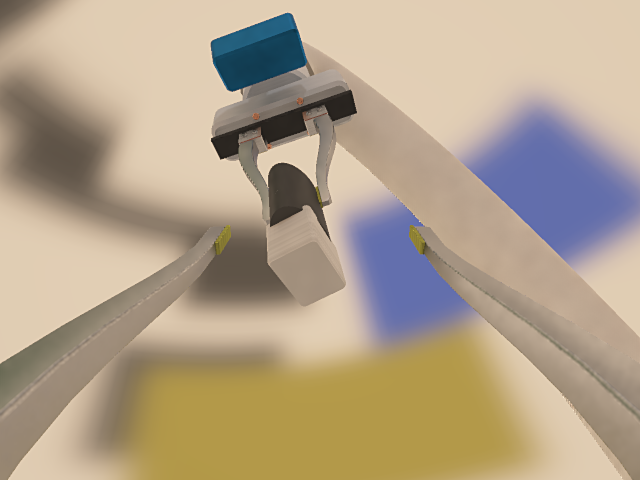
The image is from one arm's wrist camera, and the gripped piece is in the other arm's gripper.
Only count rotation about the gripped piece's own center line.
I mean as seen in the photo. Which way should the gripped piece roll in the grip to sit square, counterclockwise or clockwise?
clockwise
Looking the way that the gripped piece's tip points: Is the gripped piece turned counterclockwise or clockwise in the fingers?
clockwise
